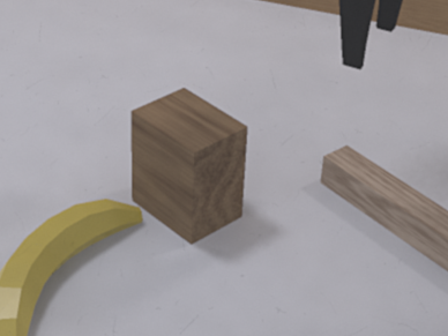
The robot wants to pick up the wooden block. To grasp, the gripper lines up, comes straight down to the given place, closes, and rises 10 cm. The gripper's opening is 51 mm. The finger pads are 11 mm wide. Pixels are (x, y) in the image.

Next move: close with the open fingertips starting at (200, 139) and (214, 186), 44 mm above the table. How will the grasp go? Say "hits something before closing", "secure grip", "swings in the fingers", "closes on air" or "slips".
hits something before closing
